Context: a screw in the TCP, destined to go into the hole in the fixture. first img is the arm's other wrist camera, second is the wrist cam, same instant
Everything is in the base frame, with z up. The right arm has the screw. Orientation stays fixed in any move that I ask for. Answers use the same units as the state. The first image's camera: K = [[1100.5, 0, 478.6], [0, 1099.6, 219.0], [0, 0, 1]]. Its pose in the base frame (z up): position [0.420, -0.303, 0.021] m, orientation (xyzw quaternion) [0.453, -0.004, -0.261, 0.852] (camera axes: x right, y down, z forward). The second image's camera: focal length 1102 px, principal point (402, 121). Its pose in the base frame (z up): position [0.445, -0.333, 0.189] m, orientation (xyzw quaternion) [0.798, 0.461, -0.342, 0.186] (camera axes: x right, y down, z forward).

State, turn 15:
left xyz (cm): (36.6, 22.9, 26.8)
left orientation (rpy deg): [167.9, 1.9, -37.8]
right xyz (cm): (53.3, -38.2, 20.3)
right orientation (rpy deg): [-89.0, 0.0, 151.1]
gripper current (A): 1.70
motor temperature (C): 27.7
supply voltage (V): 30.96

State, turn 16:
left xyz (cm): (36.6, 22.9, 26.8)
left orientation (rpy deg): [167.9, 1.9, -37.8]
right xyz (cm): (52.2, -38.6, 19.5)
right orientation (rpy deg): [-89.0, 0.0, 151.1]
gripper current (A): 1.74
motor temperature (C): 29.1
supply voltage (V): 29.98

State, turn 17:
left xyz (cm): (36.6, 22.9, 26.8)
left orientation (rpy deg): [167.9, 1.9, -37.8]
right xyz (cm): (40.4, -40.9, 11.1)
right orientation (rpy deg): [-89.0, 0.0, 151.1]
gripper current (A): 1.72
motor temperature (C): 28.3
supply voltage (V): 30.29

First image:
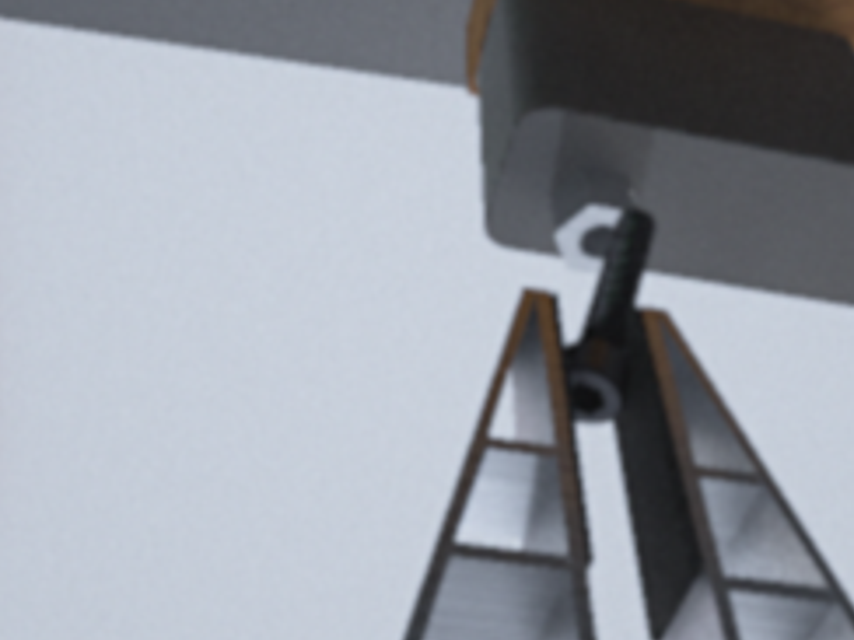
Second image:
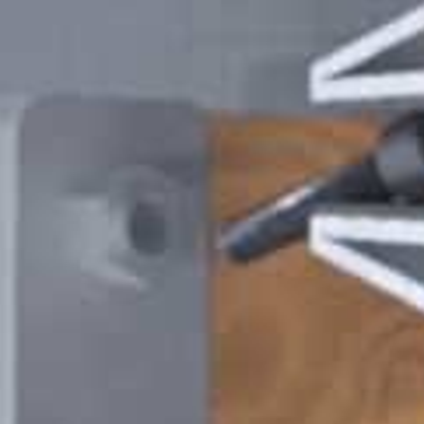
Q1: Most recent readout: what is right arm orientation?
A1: [-89.0, 0.0, 151.1]

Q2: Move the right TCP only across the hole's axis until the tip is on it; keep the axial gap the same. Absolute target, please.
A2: (40.2, -40.8, 11.9)
